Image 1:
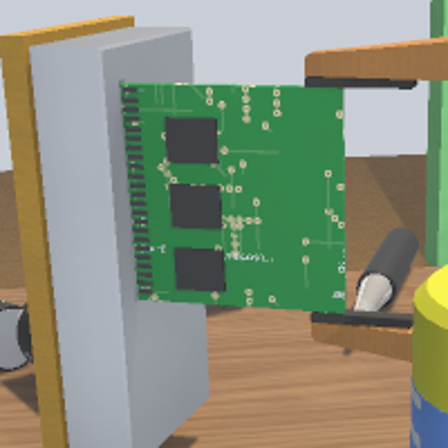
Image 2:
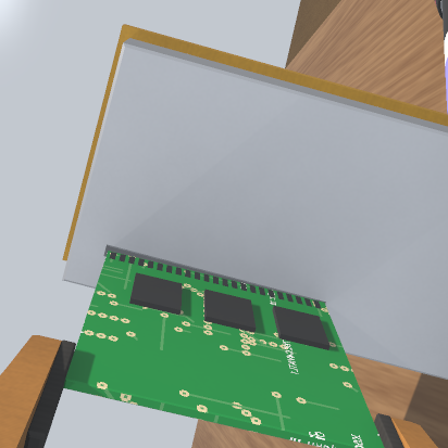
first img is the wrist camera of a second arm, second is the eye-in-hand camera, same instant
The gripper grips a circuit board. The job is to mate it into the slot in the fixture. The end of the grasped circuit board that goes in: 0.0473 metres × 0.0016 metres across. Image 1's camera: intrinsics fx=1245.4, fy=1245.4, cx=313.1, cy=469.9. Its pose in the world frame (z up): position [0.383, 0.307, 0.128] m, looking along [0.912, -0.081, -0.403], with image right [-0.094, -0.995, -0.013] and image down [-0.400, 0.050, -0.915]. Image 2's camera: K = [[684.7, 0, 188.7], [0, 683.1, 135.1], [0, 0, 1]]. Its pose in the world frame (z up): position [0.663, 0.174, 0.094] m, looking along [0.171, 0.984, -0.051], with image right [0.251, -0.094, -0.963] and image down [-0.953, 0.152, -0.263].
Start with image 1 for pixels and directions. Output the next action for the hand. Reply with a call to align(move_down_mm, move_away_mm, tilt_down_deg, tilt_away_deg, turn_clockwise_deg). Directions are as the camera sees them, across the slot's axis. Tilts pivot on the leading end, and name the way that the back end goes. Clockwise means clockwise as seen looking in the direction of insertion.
align(-0.1, 0.0, 0, 1, 1)
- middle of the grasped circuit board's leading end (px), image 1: (130, 194)
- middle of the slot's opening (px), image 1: (129, 194)
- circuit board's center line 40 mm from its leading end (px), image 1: (305, 202)
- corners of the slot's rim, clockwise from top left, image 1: (118, 80), (123, 78), (139, 299), (135, 302)
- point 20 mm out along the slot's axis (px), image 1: (215, 198)
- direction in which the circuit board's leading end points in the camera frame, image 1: [-0.96, -0.10, 0.26]
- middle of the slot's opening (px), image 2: (215, 279)
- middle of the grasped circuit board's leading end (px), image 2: (216, 279)
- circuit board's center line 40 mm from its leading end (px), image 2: (223, 387)
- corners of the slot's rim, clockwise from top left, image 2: (106, 244), (326, 301), (322, 313), (103, 256)
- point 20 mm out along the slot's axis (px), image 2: (219, 323)
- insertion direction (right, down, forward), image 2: [0.00, -0.20, 0.98]
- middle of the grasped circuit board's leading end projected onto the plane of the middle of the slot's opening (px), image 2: (216, 279)
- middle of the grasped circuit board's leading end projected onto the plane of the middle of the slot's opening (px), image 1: (129, 194)
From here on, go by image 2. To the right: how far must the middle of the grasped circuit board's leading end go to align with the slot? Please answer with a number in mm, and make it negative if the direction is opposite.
-0.1
